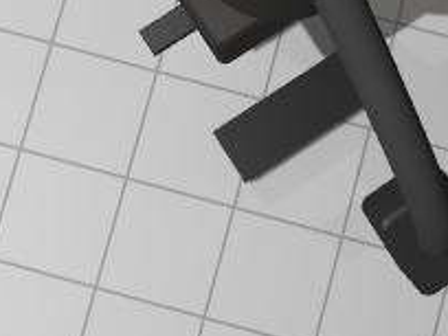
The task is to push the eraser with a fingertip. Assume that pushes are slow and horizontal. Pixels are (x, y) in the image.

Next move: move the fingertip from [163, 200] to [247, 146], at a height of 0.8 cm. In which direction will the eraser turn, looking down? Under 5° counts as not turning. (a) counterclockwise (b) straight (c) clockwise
b
